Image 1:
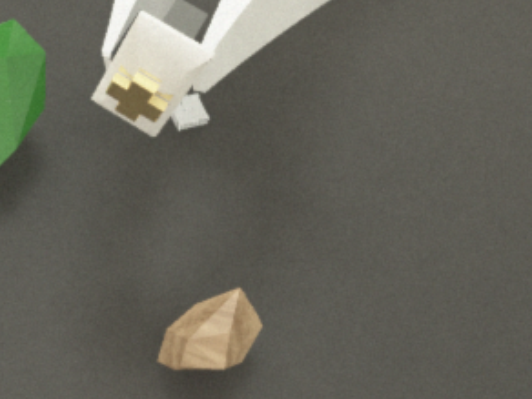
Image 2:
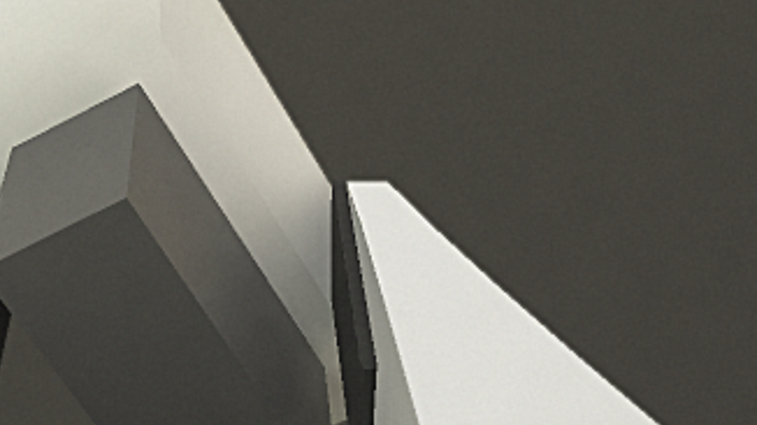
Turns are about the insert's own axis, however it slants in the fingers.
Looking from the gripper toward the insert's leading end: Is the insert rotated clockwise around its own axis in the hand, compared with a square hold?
No
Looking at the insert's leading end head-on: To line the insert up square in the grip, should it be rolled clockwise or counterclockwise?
Counterclockwise
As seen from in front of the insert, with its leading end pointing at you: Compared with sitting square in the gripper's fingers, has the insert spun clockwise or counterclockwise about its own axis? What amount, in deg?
Clockwise, 29 degrees
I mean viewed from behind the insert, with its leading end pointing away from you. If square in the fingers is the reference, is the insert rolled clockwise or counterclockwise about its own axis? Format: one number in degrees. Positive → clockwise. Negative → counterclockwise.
-29
